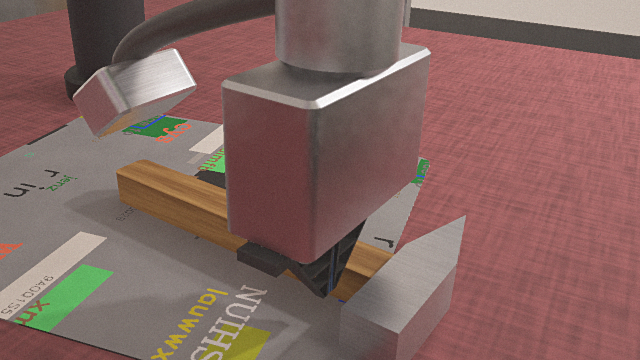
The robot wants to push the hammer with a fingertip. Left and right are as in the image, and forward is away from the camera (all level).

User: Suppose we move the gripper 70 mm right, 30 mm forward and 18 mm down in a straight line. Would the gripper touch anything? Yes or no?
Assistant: Yes
